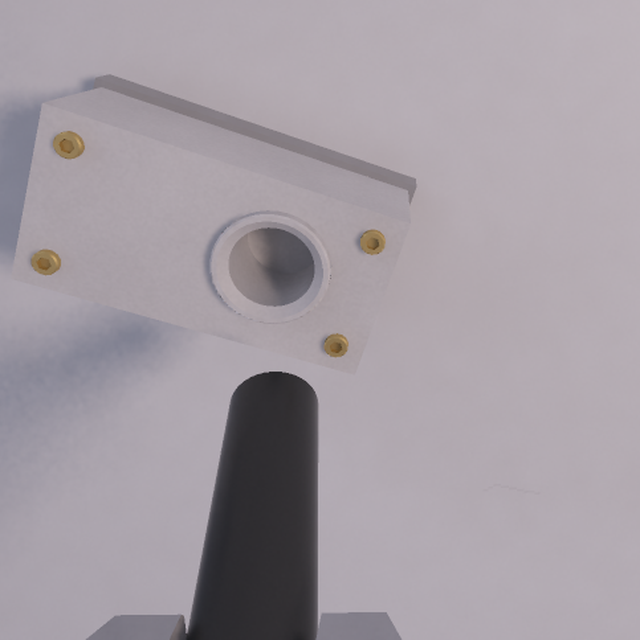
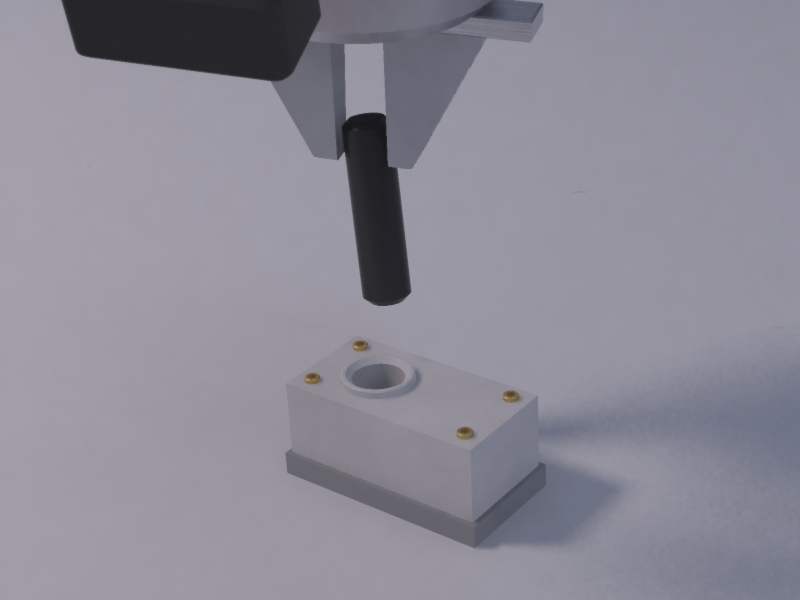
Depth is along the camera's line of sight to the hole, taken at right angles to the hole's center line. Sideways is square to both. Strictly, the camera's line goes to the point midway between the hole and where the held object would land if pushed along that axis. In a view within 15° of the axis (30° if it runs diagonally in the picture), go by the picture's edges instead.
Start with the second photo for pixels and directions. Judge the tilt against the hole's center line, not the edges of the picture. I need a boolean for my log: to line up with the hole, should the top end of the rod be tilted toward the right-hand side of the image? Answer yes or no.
yes

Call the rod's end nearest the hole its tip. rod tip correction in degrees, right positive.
-3

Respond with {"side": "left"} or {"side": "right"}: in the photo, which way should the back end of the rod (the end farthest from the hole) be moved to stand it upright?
{"side": "right"}

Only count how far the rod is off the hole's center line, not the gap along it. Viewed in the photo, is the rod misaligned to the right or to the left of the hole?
Right

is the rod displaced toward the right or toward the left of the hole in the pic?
toward the right

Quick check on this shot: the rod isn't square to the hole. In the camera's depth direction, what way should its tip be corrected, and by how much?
Away from the camera, 8°

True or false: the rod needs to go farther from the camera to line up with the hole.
False
